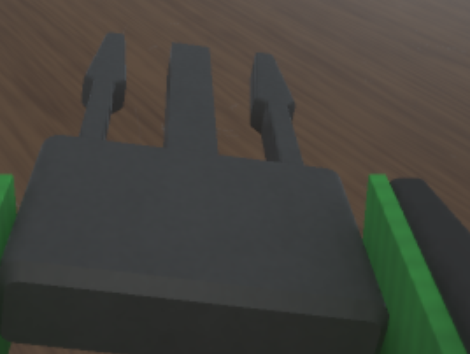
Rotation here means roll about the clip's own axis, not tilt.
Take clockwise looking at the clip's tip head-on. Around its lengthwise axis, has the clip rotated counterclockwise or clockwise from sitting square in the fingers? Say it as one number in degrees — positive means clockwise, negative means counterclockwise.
-8.7

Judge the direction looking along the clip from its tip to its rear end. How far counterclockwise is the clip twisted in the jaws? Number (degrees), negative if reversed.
8.7

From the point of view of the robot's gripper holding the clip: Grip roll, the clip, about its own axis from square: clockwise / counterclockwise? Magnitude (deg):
clockwise, 8.7°

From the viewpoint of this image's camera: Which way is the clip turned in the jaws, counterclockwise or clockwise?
clockwise
